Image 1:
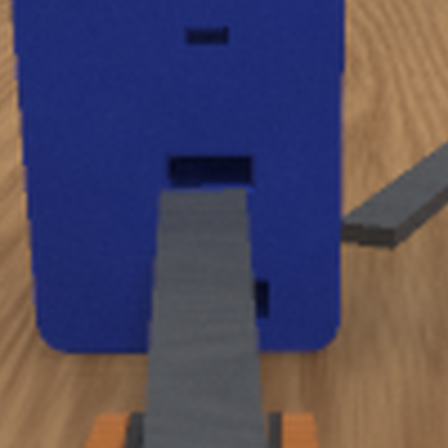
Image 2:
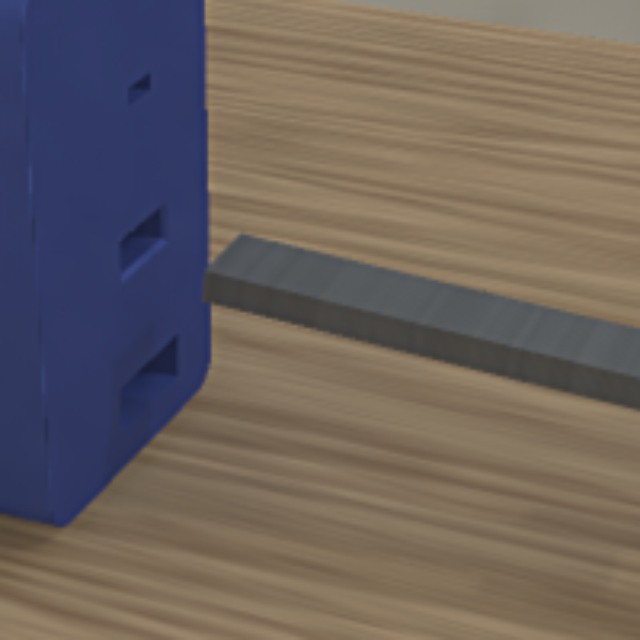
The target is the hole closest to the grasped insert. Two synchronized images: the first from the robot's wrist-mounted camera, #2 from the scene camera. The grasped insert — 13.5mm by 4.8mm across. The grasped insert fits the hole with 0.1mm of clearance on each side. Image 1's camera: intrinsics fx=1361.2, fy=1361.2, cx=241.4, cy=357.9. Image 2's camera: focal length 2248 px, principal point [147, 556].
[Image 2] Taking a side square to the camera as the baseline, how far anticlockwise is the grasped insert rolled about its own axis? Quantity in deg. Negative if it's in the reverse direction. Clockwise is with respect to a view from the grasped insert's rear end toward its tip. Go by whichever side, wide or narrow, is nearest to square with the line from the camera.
28
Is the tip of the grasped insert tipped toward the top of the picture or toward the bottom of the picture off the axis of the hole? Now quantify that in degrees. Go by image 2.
4° up
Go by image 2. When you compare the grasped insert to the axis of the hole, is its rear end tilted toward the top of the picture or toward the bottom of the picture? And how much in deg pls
4° down
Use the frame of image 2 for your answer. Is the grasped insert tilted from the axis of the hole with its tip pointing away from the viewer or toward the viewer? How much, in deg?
5° toward
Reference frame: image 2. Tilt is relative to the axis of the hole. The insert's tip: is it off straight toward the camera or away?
Toward, by 5°.
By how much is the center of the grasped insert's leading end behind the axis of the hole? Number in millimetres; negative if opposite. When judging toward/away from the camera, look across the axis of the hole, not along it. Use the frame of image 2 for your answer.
0.2
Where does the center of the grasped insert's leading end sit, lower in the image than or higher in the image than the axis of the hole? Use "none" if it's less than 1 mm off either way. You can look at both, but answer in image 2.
Lower
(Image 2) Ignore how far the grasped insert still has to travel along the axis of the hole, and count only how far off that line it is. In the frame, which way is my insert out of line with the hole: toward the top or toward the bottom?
bottom
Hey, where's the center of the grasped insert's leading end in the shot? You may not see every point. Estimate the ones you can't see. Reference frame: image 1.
[203, 203]
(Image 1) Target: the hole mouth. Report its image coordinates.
[209, 173]
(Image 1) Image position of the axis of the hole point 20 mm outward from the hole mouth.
[204, 208]
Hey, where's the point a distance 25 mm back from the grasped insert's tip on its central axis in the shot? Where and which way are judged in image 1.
[203, 269]
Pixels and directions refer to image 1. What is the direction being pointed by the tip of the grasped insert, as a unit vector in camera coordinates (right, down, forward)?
[-0.03, -0.48, 0.88]
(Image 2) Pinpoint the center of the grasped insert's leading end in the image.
[221, 266]
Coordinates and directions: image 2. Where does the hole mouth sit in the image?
[144, 241]
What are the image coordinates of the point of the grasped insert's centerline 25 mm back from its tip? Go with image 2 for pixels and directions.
[389, 308]
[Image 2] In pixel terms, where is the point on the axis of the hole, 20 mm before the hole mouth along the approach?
[273, 264]
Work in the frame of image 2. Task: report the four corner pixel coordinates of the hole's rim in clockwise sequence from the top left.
[122, 244], [164, 207], [165, 239], [123, 277]
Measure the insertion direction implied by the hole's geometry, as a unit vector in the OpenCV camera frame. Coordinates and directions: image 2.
[-0.90, -0.21, 0.39]
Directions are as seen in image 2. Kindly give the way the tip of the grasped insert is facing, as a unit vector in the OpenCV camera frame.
[-0.91, -0.26, 0.31]
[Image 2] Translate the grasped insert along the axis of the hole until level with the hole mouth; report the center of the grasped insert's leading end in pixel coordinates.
[143, 253]
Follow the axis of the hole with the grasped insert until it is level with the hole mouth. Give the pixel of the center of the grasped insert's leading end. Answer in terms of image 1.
[206, 182]
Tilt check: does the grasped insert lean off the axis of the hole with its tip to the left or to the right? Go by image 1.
Left
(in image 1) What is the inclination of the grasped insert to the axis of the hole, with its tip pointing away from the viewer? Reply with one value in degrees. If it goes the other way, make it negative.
-5
